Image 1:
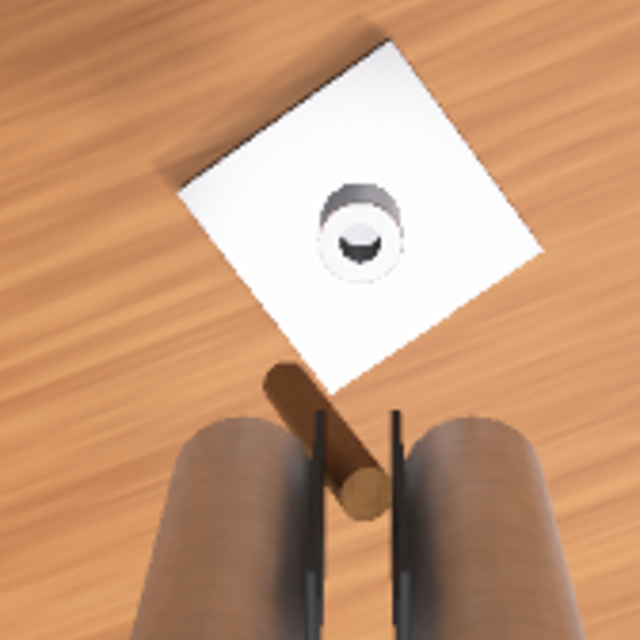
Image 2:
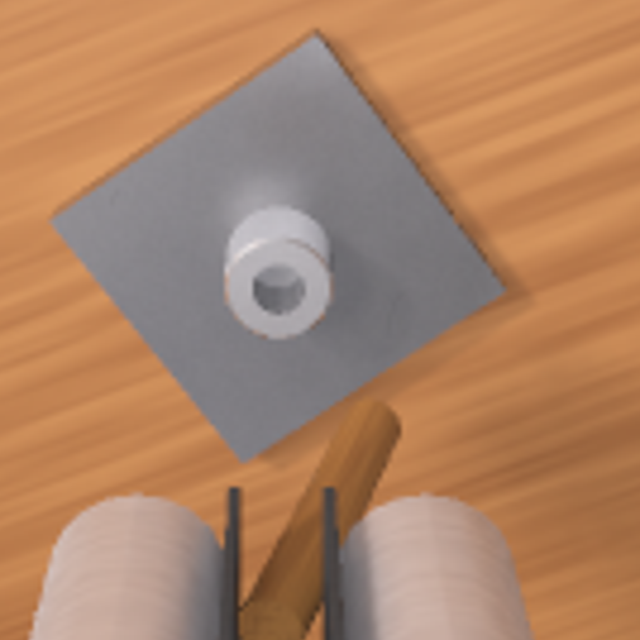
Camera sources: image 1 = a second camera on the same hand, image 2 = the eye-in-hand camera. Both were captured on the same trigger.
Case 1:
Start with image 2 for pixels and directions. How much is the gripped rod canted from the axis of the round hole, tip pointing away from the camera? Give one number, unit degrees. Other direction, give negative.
-3

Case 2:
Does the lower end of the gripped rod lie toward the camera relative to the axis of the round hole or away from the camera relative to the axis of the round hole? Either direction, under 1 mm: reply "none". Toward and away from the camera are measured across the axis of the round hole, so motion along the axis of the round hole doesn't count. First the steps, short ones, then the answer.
Image 2: tip at [372, 425], round hole at [278, 289]
Image 1: tip at [285, 383], round hole at [360, 243]
Let g be the gap along the axis, d the offset away from image 2's camera, and s the offset to the right in image 2
s ≈ 8.3 mm
In image 2 it looks 11.5 mm out along the axis: 0.38 g + 0.92 d - 0.05 s = 11.5
In image 1 it looks 14.8 mm out along the axis: 0.31 g - 0.95 d + 0.05 s = 14.8
Solving: g = 38.0 mm, d = -2.7 mm
Final answer: Toward

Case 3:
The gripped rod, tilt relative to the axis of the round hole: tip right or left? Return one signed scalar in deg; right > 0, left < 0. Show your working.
Tip at [372, 425]
20 mm back along its center line: [306, 557]
If it were straight, that would be at [386, 549]
The difference has a component of 80.4 px left
At about 13.38 px/mm, that's 80.4 / 13.38 = 6.0 mm
Its rear end leans asin(6.0 / 20) = 17° that way, so its tip points right
Final answer: 17

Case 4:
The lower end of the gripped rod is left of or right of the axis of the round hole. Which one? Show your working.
Tip at [372, 425], round hole at [278, 289]
Gap along the axis ≈ 38.0 mm
Pushed straight in, it lands at [354, 262]
Its miss has a component of 77.5 px right
Scale that way ≈ 9.34 px/mm
Offset = 77.5 / 9.34 = 8.3 mm
Final answer: Right
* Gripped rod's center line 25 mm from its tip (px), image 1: [354, 476]
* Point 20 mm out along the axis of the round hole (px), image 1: [360, 296]
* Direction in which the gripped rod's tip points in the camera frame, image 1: [-0.30, -0.11, 0.95]
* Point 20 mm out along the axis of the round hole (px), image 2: [278, 369]
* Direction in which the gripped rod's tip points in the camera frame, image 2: [0.30, -0.30, 0.91]
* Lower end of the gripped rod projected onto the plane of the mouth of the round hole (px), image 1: [300, 265]

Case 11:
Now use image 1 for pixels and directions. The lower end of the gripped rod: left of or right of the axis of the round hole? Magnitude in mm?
Left, 7.9 mm
